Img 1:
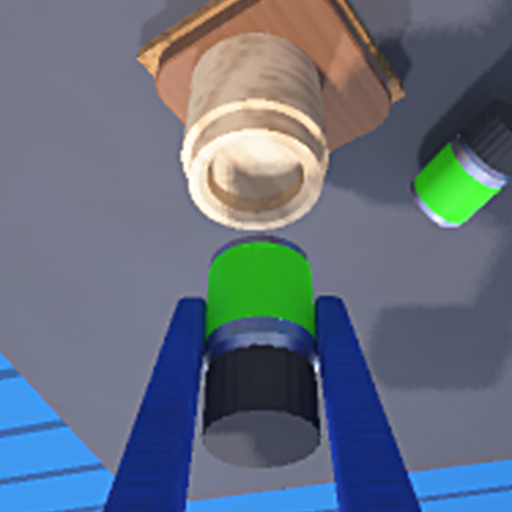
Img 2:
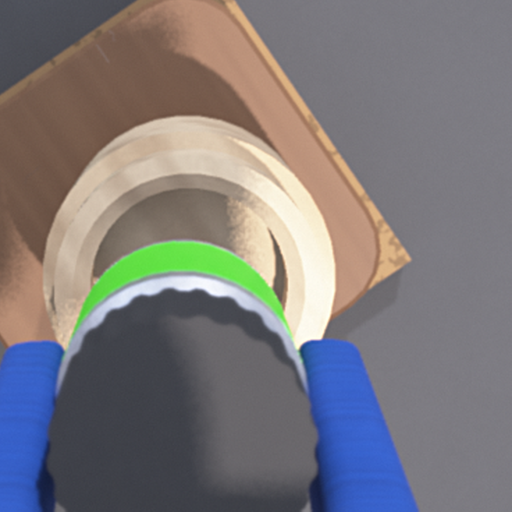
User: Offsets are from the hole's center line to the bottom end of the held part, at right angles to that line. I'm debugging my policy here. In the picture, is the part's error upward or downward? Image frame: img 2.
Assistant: Downward
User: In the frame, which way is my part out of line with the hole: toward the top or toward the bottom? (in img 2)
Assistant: bottom
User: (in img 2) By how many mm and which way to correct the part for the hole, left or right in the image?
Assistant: 0.9 mm right
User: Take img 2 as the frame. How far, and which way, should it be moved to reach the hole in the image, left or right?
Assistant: 0.9 mm right
